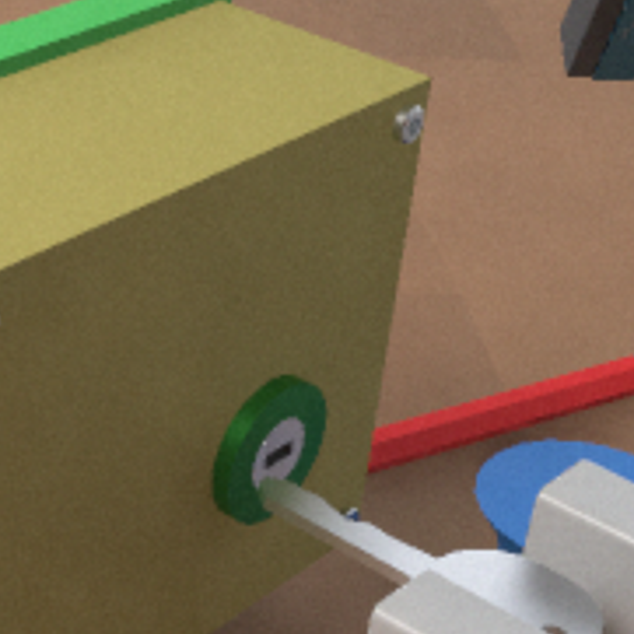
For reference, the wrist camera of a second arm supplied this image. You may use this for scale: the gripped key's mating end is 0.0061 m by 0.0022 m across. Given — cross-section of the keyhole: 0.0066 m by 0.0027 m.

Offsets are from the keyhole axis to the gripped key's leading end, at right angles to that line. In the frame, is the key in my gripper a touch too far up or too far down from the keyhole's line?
down

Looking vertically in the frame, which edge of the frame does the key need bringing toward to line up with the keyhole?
The top edge

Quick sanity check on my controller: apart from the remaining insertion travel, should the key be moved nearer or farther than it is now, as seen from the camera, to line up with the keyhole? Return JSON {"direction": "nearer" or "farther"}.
{"direction": "farther"}
